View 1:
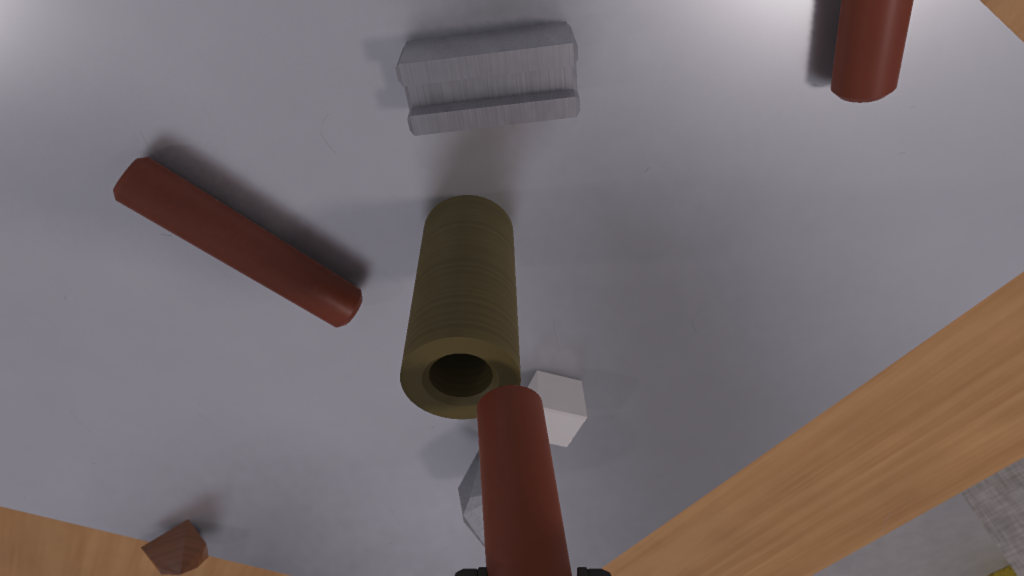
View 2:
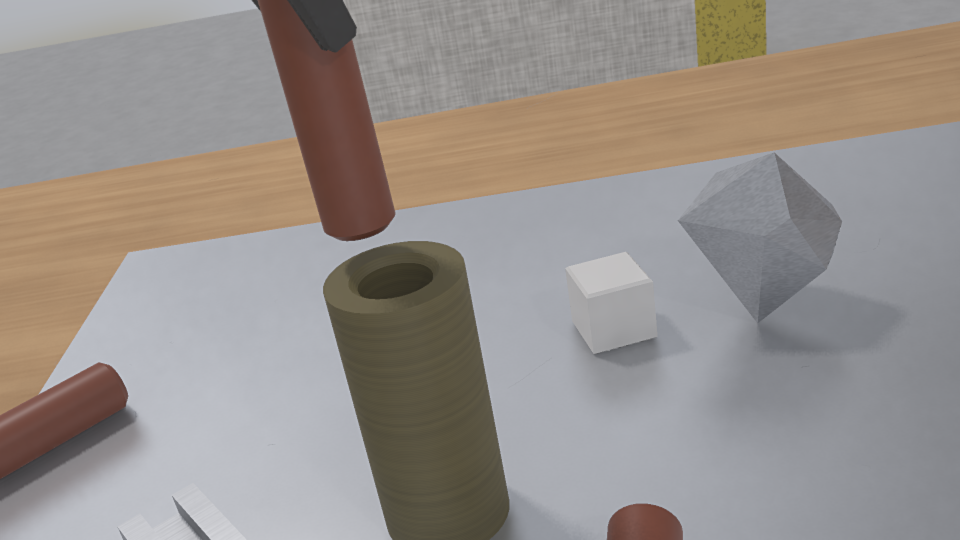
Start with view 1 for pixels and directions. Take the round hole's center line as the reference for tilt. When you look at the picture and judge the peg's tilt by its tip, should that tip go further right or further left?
The tip should go further right.
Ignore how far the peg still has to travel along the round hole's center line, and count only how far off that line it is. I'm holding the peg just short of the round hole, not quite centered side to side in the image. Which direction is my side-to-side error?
Rightward.
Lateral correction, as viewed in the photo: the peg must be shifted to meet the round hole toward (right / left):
Left
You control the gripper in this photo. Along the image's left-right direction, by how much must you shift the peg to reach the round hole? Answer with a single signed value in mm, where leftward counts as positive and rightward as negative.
+12 mm
